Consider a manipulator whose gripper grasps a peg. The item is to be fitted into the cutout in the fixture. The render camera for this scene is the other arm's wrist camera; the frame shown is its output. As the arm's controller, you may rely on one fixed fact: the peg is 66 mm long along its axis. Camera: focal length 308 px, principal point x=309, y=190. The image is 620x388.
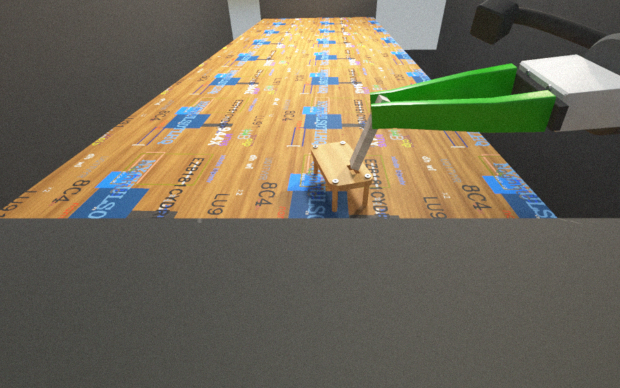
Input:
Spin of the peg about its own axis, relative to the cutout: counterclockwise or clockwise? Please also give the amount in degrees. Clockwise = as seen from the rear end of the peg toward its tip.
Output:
clockwise, 16 degrees

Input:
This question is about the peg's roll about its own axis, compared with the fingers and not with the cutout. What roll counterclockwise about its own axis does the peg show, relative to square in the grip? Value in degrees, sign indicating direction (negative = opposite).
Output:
+2

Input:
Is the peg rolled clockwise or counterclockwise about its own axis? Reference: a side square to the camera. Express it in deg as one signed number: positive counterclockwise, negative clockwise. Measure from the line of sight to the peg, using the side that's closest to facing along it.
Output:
+16

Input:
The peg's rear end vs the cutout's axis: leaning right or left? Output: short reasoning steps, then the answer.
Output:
Tip at x=353, y=165
50 mm back along its center line: x=376, y=115
If it were straight, that would be at x=357, y=114
The difference has a component of 19.3 px right
At about 1.19 px/mm, that's 19.3 / 1.19 = 16.2 mm
Its rear end leans asin(16.2 / 50) = 19° that way, so its tip points left
So: right

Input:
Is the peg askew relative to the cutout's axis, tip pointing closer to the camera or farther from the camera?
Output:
closer

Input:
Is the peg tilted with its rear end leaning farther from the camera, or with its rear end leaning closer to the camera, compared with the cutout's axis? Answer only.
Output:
farther
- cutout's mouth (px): x=353, y=169
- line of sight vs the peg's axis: 69 degrees
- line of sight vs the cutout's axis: 59 degrees
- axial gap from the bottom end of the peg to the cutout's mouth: 3.0 mm
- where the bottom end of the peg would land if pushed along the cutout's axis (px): x=353, y=168
